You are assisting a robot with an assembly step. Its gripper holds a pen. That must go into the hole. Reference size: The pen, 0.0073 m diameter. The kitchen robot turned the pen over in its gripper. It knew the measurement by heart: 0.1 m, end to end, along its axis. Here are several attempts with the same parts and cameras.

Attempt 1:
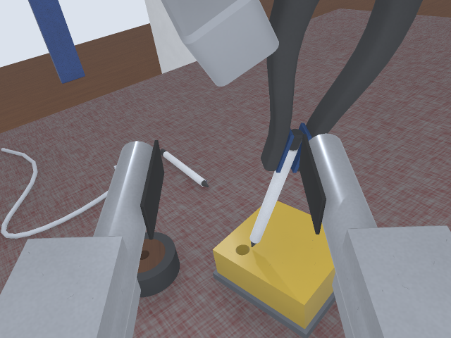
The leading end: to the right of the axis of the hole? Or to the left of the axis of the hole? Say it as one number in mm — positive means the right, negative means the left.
7
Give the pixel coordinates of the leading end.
(251, 246)
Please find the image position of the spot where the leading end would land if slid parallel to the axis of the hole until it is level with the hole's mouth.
(252, 248)
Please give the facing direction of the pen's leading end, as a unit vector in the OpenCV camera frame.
[-0.17, 0.72, 0.68]

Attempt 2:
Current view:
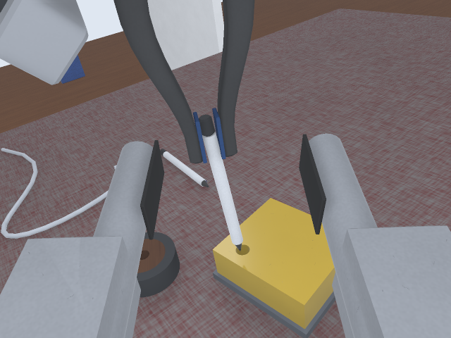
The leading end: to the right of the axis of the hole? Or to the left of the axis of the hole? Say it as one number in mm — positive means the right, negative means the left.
-2
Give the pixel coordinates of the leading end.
(240, 250)
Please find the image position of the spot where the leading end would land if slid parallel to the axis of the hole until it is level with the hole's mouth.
(241, 257)
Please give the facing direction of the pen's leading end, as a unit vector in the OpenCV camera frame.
[0.21, 0.80, 0.56]

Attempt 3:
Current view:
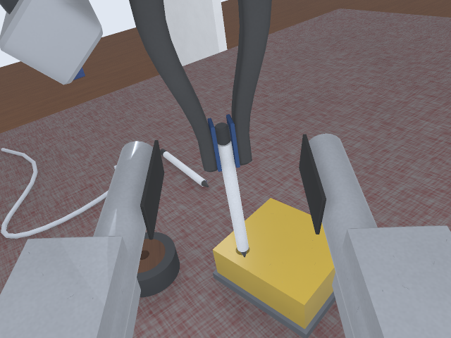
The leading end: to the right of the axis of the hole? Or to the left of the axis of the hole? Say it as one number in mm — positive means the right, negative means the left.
1
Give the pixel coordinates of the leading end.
(244, 256)
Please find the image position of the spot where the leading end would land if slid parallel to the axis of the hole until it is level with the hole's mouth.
(245, 263)
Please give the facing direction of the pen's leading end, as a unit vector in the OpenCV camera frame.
[0.16, 0.78, 0.60]

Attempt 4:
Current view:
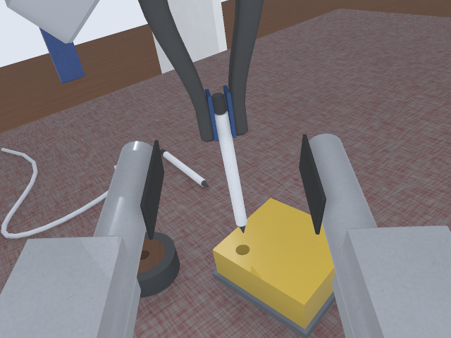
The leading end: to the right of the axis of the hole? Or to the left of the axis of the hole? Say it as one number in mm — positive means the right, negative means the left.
2
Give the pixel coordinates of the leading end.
(243, 232)
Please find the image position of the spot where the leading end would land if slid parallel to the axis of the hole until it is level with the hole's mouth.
(245, 249)
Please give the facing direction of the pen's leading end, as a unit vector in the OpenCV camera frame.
[0.17, 0.79, 0.58]

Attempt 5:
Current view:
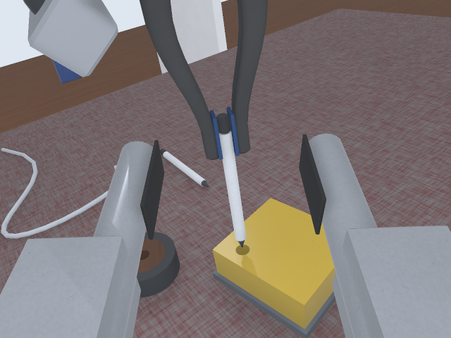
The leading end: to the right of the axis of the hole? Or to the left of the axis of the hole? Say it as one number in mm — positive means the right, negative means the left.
0
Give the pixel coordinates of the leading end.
(242, 247)
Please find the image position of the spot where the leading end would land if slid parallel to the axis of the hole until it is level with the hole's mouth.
(242, 249)
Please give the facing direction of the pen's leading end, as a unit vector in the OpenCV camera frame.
[0.14, 0.82, 0.56]
